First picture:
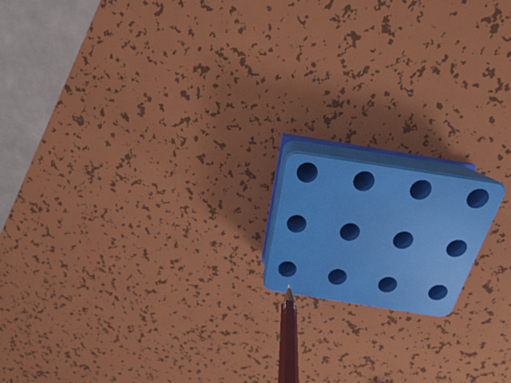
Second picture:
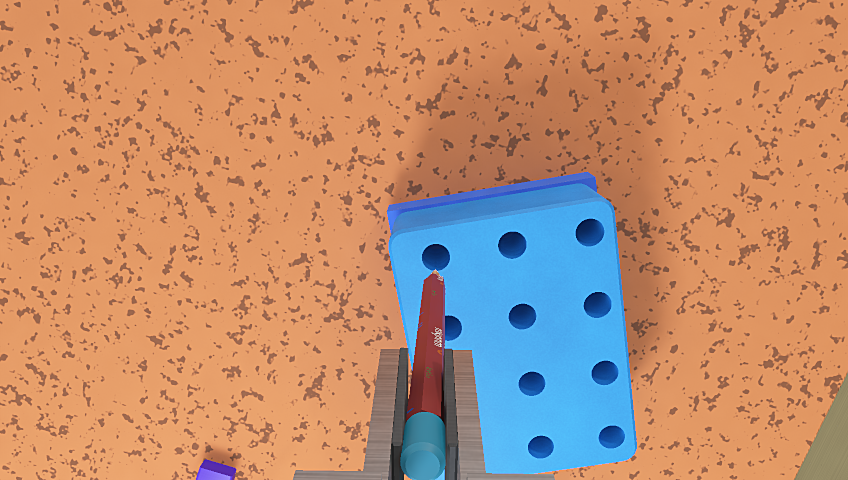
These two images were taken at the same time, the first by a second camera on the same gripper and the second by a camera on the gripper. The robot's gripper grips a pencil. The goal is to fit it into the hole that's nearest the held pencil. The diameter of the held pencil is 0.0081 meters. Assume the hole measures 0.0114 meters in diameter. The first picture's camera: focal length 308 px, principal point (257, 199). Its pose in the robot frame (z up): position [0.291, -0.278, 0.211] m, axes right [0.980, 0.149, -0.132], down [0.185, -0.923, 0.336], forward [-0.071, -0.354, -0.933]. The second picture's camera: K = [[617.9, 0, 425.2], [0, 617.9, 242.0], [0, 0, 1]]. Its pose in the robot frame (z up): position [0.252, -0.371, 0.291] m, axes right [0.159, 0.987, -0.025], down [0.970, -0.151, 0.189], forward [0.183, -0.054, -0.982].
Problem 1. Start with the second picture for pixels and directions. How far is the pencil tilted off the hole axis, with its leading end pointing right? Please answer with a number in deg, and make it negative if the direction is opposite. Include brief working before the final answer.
Leading end at (435, 270)
50 mm back along its center line: (432, 315)
If it were straight, that would be at (435, 320)
The difference has a component of 3.3 px left
At about 3.33 px/mm, that's 3.3 / 3.33 = 1.0 mm
Its back end leans asin(1.0 / 50) = 1° that way, so its leading end points right
=> 1
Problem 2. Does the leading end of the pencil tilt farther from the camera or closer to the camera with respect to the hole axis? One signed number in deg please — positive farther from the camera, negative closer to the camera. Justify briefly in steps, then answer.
If it were straight, the pencil would be seen about 18° from end-on
It's seen about 16° from end-on
Its back end leans 18 - 16 = 2° closer to the camera, so its leading end points farther from the camera
=> 2
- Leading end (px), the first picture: (289, 285)
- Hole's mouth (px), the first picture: (287, 269)
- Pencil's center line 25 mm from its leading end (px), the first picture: (288, 316)
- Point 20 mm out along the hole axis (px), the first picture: (288, 289)
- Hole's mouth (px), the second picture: (435, 257)
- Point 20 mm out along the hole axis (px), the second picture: (436, 272)
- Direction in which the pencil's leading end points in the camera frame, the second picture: [0.03, -0.22, 0.97]
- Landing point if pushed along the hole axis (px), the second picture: (435, 259)
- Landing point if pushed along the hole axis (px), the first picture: (288, 269)
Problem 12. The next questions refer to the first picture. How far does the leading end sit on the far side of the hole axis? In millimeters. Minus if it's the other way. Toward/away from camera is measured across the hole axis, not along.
0.5
